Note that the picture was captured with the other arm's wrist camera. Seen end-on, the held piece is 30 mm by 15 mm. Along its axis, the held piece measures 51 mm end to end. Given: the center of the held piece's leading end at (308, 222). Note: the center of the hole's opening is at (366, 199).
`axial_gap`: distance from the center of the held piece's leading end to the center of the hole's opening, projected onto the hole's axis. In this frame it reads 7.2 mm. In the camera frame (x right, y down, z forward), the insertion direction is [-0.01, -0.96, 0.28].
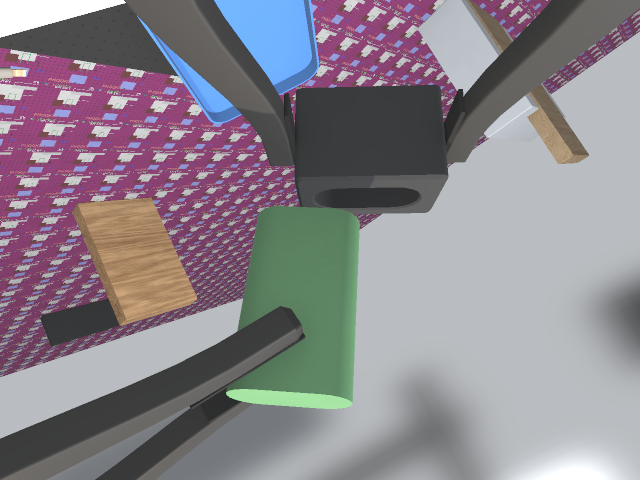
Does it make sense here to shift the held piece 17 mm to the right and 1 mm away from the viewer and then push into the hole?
Not yet. Swing the held piece's rear end 4° to the right and 15° away from the viewer, pivoting on its tip. Then make that move, and push it straight in.

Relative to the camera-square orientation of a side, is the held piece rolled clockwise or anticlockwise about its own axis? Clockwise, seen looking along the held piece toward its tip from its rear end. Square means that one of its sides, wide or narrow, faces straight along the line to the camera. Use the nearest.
anticlockwise
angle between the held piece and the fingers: 52°
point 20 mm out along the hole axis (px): (368, 264)
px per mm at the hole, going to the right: 3.4
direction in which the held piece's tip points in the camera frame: [0.07, -0.85, 0.51]
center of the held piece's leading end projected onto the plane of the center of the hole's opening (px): (308, 199)
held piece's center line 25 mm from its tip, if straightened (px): (308, 307)
